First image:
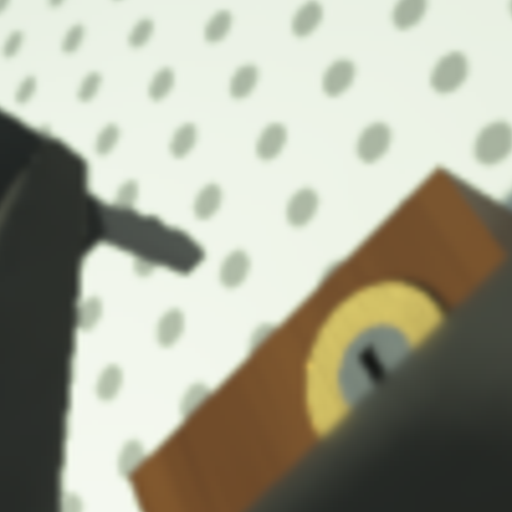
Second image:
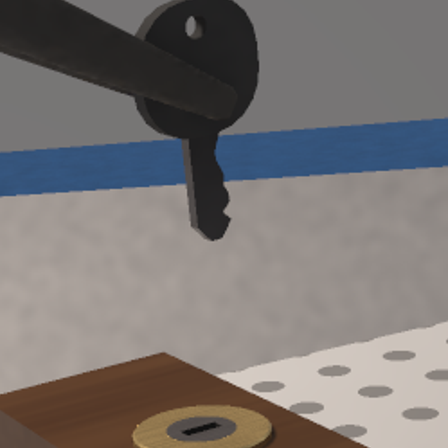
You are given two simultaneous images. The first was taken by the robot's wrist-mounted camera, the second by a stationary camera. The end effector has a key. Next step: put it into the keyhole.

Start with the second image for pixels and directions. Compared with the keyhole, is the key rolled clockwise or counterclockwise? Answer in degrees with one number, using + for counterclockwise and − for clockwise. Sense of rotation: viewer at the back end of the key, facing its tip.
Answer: +0.9
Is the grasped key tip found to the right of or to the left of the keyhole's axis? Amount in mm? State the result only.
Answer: Right, 4.4 mm
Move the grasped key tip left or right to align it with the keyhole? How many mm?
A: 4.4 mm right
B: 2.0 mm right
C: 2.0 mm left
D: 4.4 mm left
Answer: D
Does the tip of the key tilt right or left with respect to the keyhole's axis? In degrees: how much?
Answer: Right, 2.3°
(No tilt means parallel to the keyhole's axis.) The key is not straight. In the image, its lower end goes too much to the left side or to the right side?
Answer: right
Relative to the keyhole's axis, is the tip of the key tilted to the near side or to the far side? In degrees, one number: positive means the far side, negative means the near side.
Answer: +1.7
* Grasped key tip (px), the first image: [198, 257]
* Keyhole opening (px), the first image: [375, 368]
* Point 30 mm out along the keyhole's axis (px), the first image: [229, 307]
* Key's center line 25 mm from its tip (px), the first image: [43, 192]
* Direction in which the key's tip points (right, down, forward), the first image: [0.65, 0.31, 0.70]
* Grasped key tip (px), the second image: [213, 238]
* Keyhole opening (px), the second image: [201, 429]
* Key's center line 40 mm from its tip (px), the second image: [189, 10]
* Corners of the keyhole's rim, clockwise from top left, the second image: [180, 431], [214, 422], [222, 426], [187, 435]
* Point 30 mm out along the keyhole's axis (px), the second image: [190, 275]
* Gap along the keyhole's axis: 36.5 mm
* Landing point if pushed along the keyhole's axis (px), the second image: [225, 428]
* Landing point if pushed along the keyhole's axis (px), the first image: [378, 338]
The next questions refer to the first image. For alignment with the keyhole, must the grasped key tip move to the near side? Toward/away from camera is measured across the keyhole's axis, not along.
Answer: Yes
